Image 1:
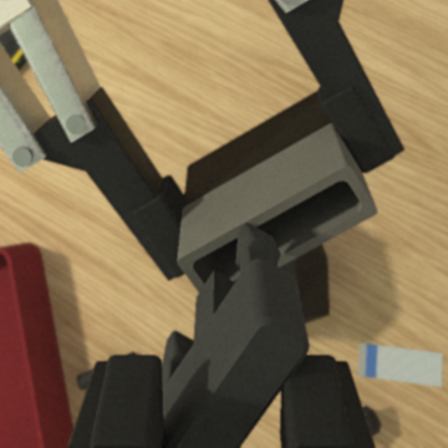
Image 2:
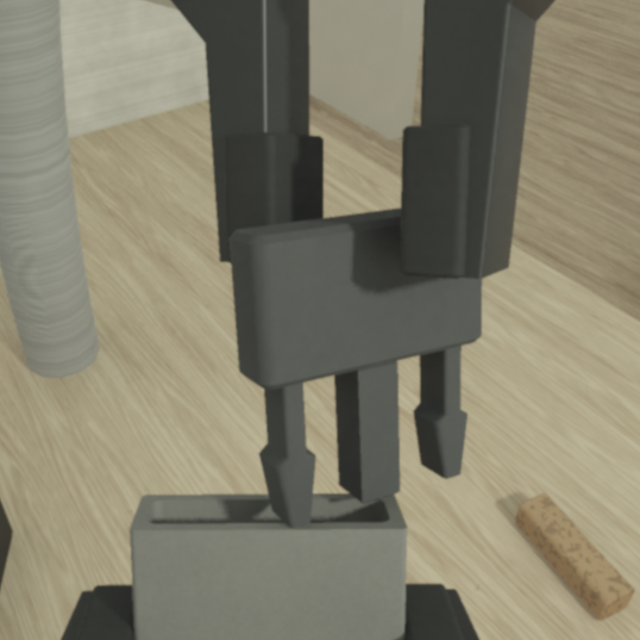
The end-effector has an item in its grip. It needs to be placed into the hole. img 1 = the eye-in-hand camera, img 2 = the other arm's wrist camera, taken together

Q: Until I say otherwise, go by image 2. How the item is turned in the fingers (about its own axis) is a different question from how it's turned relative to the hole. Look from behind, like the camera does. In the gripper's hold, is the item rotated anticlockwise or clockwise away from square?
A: It's rotated clockwise by 32 degrees.
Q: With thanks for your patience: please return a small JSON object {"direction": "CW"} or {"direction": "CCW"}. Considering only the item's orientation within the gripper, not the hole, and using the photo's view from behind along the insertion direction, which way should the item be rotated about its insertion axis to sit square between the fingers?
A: {"direction": "CCW"}
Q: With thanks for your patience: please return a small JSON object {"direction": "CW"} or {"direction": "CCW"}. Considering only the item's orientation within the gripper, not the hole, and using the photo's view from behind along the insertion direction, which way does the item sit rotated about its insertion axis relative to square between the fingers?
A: {"direction": "CW"}
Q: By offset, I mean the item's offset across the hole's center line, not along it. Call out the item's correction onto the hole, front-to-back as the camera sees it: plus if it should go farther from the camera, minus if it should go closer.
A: -4.9 mm
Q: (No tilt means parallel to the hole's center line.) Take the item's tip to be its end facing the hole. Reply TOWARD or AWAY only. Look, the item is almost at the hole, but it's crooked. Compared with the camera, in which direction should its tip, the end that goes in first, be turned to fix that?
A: TOWARD
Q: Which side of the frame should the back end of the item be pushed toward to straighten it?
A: Right
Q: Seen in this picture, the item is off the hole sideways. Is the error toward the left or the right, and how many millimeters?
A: Toward the right, 16.1 mm
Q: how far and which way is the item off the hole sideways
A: 16.1 mm right
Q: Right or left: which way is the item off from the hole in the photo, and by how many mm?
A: Right, 16.1 mm
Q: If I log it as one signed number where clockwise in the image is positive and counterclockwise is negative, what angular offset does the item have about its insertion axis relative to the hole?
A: -26°
